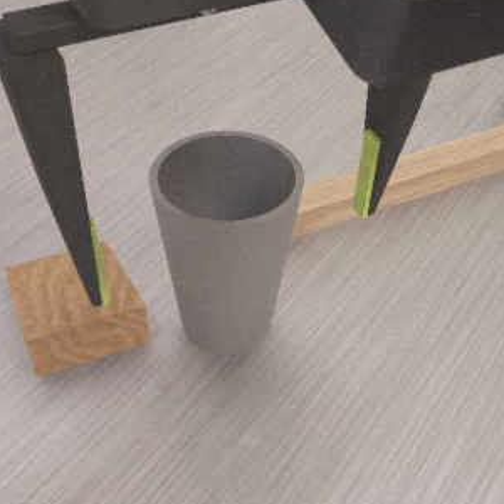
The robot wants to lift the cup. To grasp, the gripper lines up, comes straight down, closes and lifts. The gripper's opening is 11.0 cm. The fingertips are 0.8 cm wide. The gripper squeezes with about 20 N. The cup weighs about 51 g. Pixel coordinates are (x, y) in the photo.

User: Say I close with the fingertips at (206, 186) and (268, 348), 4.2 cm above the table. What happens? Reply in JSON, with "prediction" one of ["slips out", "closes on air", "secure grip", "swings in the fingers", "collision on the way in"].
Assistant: {"prediction": "secure grip"}
